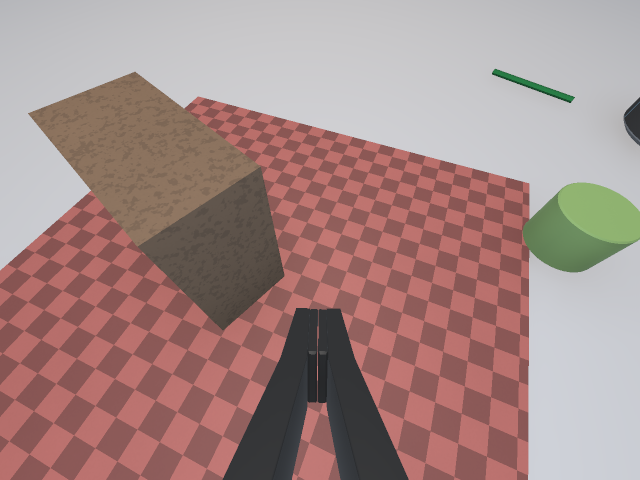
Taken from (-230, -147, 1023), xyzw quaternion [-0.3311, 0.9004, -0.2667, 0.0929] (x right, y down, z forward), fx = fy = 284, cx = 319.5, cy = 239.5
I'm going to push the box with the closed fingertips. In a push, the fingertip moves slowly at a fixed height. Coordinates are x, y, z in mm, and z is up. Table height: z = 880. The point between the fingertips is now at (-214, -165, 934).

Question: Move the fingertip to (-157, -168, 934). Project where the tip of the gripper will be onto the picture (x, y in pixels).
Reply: (208, 228)

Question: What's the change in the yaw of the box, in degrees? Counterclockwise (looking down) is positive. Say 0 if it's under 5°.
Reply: 0

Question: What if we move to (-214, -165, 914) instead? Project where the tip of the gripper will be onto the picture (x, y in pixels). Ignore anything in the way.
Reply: (317, 345)

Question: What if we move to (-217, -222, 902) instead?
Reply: (397, 261)

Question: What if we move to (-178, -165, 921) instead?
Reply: (246, 277)

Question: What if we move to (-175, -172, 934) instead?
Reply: (249, 247)

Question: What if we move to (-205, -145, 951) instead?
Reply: (232, 350)

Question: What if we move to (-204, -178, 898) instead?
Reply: (318, 315)

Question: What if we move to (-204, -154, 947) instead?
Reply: (260, 324)
